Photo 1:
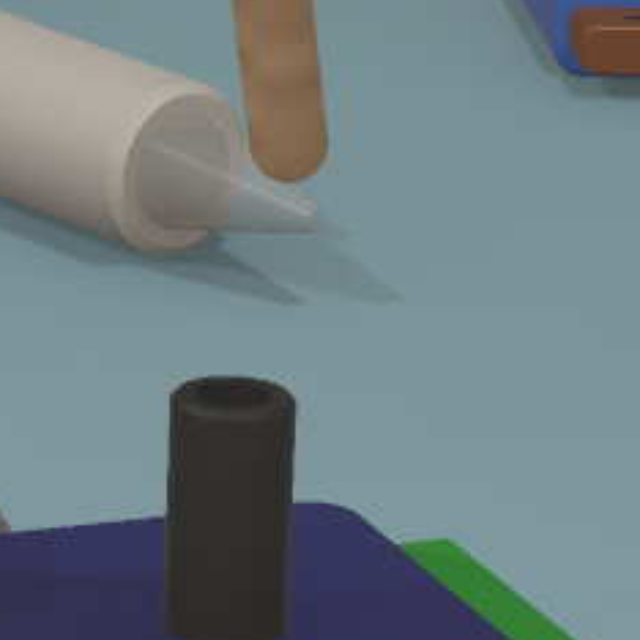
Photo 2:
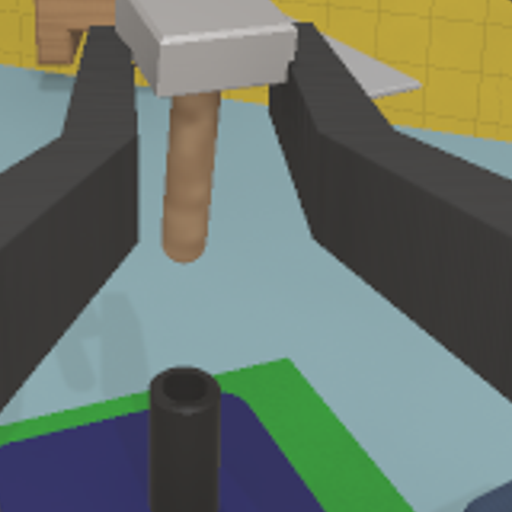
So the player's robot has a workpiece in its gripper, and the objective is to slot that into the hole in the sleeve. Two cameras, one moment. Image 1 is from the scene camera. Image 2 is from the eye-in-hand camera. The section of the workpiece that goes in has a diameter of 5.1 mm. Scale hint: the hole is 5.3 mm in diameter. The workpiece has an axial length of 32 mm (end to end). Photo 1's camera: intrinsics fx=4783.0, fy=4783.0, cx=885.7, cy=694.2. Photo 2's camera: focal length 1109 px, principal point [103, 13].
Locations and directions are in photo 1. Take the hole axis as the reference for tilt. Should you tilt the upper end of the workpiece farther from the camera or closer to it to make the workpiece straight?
farther

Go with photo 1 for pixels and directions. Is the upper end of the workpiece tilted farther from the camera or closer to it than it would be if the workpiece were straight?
closer

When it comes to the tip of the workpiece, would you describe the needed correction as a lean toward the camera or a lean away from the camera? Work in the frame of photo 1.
Toward

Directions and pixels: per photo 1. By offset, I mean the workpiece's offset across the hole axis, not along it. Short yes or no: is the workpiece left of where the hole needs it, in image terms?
No

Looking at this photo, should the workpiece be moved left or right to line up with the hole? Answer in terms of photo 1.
It should be moved left.

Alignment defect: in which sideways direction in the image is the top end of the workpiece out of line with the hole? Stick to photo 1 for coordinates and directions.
Left

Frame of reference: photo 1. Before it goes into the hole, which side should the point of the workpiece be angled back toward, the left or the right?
It should be angled back toward the left.

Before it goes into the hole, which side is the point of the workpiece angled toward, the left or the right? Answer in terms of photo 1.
It's angled toward the right.
